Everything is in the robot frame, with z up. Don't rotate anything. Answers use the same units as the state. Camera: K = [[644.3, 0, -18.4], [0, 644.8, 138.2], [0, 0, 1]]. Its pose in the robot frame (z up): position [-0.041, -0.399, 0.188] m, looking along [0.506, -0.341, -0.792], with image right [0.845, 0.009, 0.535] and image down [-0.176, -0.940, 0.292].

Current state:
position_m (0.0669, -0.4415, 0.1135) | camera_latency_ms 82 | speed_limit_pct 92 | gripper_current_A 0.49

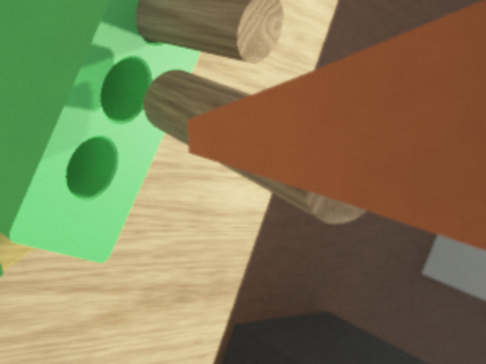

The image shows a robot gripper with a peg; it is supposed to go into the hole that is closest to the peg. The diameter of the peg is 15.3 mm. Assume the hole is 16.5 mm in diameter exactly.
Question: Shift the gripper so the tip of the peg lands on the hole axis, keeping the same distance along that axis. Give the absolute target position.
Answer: (0.0621, -0.4409, 0.1135)
